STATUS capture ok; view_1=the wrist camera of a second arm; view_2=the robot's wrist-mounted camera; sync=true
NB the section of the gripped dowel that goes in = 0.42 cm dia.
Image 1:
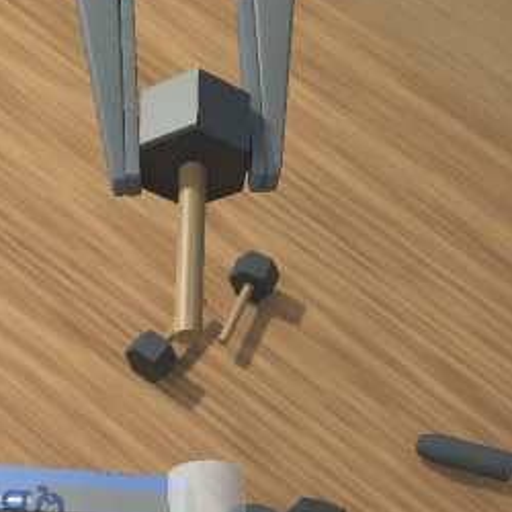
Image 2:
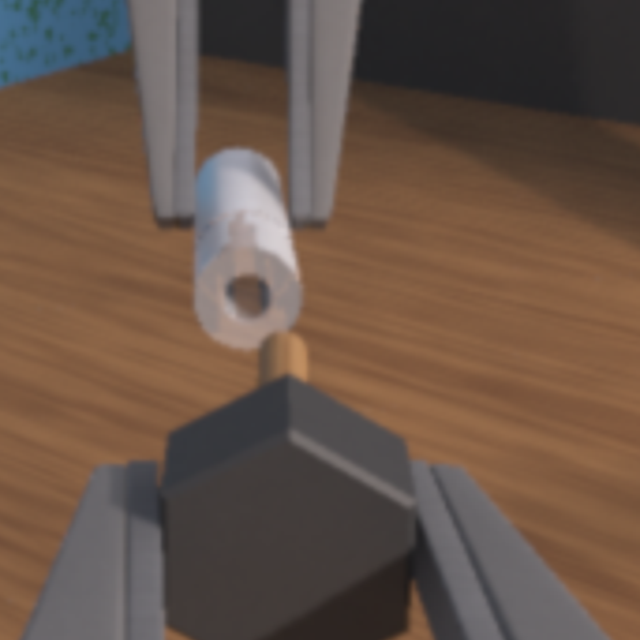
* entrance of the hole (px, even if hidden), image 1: (206, 474)
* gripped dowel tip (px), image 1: (188, 336)
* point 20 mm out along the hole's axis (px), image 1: (203, 346)
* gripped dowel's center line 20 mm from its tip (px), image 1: (191, 220)
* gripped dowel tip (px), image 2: (282, 353)
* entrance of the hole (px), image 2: (247, 298)
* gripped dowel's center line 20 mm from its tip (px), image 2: (283, 445)
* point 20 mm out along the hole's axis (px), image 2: (254, 366)
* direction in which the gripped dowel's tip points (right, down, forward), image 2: [0.09, -0.35, 0.93]
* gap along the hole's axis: 21 mm
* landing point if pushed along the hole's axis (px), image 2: (272, 284)
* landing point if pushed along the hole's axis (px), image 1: (190, 470)
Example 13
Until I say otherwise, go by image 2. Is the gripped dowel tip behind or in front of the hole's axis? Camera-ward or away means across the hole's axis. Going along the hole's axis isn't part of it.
in front
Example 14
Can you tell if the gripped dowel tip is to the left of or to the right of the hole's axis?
right
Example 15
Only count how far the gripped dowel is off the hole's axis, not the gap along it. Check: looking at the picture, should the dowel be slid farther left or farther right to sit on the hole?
Farther left
